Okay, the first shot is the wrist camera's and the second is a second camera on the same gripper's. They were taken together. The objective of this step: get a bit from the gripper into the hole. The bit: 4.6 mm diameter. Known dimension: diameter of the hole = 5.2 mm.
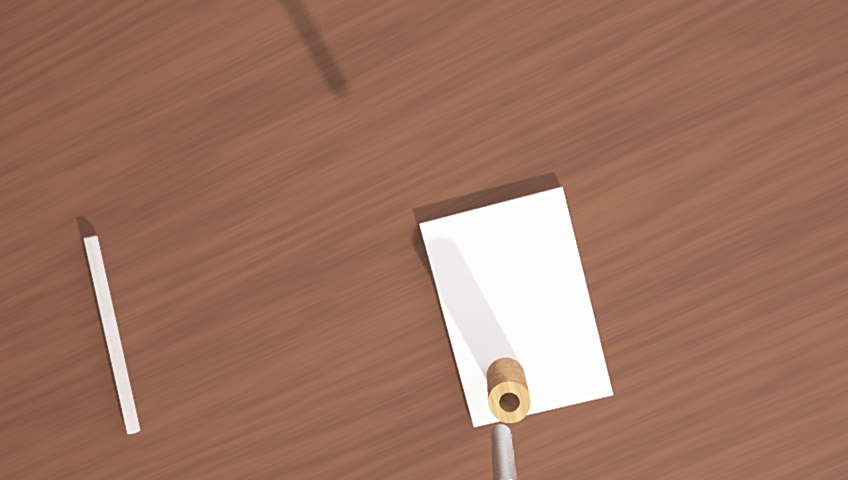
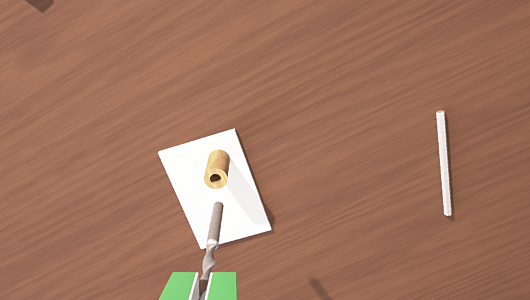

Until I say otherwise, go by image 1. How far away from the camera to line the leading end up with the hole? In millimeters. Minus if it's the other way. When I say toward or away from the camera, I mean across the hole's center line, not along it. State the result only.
+1.3
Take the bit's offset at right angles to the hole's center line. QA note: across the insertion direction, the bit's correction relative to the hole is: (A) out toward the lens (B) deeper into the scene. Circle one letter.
B
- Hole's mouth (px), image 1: (509, 402)
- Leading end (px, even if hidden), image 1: (500, 433)
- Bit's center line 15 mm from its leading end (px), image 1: (503, 461)
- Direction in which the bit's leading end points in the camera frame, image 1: [0.06, -0.14, 0.99]
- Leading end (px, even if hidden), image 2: (218, 205)
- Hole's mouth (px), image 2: (215, 178)
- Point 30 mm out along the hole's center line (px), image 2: (209, 213)
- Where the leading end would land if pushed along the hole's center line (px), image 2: (222, 180)
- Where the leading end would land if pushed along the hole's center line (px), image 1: (497, 398)
